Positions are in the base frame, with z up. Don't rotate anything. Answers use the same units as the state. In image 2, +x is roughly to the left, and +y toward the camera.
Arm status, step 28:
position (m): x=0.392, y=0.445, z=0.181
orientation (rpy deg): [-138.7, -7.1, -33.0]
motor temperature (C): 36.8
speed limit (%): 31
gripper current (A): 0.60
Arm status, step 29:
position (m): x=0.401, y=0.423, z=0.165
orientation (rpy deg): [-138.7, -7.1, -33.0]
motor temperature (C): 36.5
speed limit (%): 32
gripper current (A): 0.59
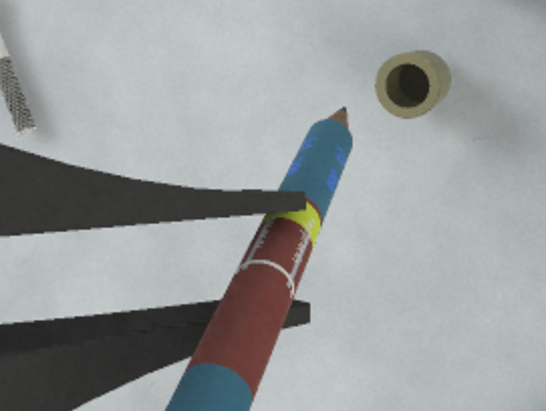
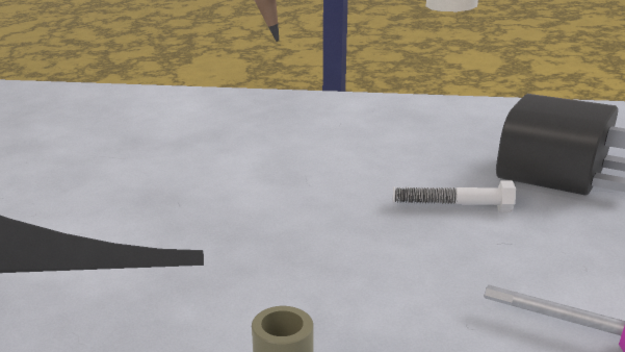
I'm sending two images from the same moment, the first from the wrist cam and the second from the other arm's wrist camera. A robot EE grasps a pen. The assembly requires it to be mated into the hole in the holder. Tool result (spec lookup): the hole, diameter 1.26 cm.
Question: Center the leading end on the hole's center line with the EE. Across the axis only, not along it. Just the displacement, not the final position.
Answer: x=0.001, y=0.000, z=0.000

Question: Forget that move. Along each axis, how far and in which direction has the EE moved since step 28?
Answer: x=0.009, y=-0.022, z=-0.016
